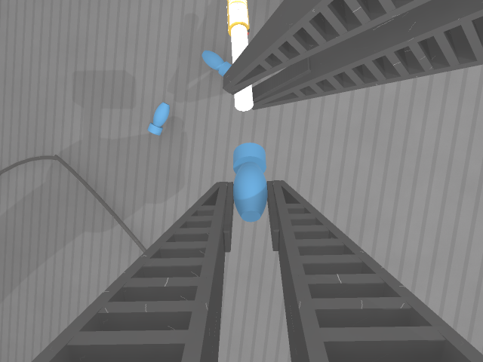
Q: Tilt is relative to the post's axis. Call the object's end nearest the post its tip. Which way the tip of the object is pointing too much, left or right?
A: It points too much to the right.
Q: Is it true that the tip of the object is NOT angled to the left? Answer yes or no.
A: yes
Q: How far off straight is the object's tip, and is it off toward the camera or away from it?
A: 11°, away from the camera
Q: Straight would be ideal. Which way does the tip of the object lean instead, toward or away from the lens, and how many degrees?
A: Away from the lens, 11°
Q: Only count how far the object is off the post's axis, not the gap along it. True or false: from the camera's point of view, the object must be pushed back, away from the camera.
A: True
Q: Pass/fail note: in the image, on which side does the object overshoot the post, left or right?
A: Right
